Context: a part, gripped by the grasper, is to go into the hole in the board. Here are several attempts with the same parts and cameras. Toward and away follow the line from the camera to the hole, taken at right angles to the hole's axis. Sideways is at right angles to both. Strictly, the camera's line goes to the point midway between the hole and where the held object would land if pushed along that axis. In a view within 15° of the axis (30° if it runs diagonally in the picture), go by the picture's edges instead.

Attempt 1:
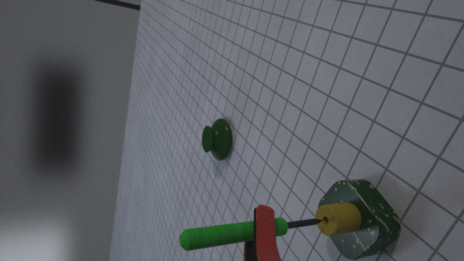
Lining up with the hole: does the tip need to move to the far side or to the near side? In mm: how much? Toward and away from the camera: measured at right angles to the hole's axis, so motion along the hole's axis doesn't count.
Far side, 0.1 mm

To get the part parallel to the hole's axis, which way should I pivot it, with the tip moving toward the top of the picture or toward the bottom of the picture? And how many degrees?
0°

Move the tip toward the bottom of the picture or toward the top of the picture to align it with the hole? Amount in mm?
Down, 0.1 mm

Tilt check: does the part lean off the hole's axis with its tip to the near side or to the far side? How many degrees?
0°

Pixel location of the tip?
(322, 220)

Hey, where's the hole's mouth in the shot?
(325, 220)

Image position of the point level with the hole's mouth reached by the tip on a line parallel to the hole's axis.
(325, 220)

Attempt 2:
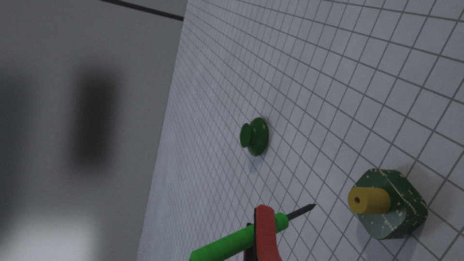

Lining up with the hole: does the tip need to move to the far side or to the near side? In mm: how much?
Far side, 2.1 mm

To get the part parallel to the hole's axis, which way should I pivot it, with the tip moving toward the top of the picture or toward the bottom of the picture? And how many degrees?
Down, 17°

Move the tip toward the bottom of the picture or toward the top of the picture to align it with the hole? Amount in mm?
Up, 2.1 mm

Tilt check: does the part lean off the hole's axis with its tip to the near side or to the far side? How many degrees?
Far side, 11°

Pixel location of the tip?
(316, 204)

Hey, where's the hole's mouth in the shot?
(357, 200)

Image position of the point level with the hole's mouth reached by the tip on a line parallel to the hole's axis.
(360, 204)

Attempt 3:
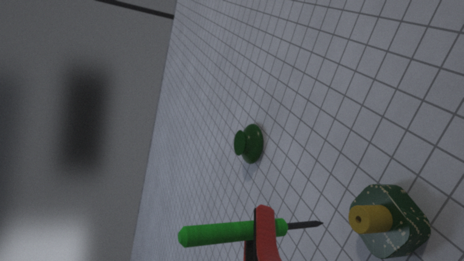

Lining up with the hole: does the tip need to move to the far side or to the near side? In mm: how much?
Far side, 2.7 mm

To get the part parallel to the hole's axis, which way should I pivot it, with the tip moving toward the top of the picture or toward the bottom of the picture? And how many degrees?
Down, 2°

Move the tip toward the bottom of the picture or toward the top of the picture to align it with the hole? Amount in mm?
Up, 0.7 mm

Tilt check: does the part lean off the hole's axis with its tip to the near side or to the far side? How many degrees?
Far side, 2°

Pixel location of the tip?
(323, 222)

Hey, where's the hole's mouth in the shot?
(358, 219)

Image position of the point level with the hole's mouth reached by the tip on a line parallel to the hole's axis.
(362, 220)

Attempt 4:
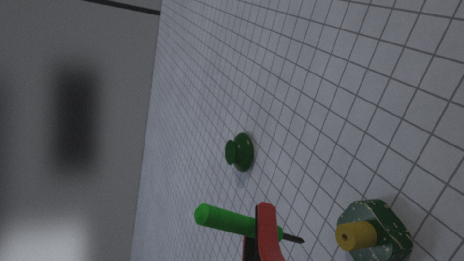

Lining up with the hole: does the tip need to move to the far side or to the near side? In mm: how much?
Far side, 2.4 mm

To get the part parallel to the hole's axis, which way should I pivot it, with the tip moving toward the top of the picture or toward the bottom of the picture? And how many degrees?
Up, 12°

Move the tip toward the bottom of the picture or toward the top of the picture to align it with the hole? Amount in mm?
Down, 1.1 mm

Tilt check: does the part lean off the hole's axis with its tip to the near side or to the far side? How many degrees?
Far side, 23°

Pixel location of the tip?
(304, 241)

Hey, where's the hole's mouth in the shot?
(344, 237)

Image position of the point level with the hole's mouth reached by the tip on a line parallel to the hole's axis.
(347, 234)

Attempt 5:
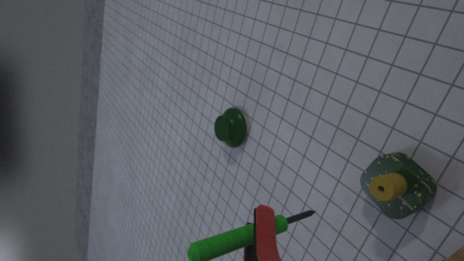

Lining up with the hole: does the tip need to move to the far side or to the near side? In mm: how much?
Near side, 8.4 mm

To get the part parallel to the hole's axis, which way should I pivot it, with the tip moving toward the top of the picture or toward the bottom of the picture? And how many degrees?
0°

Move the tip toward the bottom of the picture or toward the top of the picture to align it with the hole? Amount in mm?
Up, 0.1 mm

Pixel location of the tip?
(315, 211)

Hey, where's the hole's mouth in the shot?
(381, 189)

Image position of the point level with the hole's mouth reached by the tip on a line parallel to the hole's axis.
(367, 193)

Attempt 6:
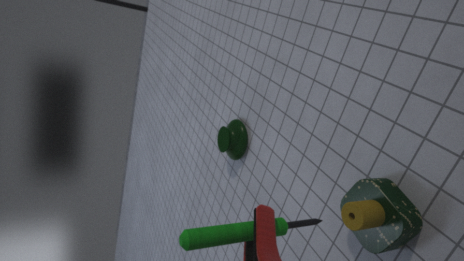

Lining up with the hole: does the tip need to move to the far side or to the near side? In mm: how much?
0.0 mm

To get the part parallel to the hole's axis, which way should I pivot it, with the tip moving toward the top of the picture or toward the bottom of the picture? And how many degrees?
0°

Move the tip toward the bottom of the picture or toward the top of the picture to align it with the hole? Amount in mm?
0.0 mm

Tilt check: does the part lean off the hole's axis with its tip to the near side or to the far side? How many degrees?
0°

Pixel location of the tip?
(322, 220)

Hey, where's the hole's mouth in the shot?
(351, 216)

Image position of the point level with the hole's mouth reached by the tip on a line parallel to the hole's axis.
(351, 216)

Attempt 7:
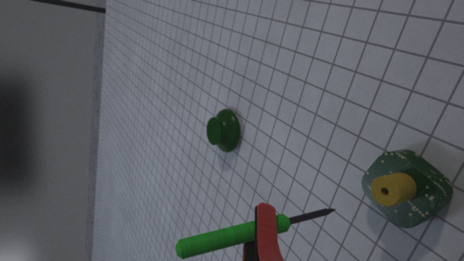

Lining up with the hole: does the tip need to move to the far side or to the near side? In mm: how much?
Near side, 7.6 mm

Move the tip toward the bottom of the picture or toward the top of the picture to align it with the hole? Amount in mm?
Up, 1.1 mm

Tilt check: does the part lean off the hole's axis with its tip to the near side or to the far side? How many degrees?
Near side, 26°

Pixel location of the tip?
(335, 209)

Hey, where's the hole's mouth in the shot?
(384, 191)

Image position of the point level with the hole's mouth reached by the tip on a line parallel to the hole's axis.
(371, 198)

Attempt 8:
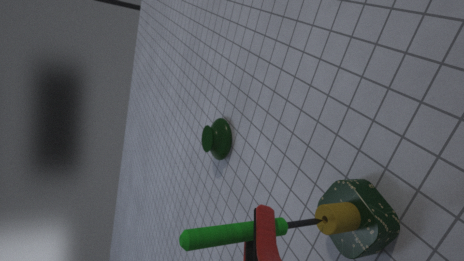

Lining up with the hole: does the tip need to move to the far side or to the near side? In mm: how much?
Far side, 0.1 mm

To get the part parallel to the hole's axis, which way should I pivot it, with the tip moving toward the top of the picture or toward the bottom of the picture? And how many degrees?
0°

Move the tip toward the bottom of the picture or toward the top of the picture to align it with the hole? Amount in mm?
Up, 0.1 mm

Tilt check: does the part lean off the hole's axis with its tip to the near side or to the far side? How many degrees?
0°

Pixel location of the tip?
(322, 220)

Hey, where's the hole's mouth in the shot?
(324, 219)

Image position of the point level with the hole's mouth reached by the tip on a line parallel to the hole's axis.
(325, 220)
